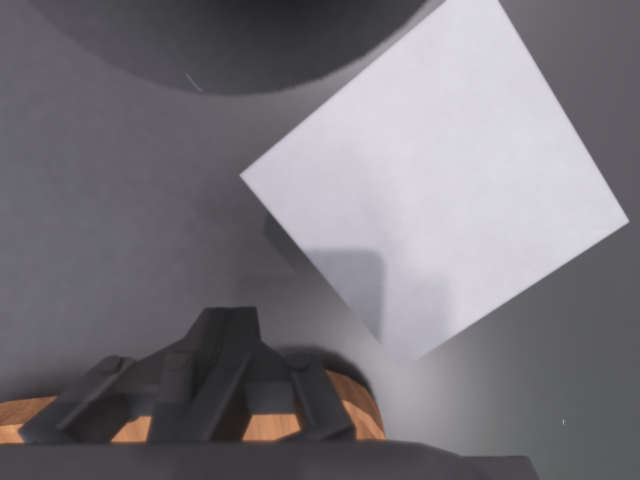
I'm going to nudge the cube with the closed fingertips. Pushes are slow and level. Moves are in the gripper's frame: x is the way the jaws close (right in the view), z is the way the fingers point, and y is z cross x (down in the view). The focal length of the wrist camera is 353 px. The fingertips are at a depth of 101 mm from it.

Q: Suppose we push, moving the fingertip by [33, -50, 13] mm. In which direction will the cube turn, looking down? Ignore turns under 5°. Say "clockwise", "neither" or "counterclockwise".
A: clockwise

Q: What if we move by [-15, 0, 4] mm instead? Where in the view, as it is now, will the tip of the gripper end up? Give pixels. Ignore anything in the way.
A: [184, 313]

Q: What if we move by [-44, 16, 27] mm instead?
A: [141, 308]
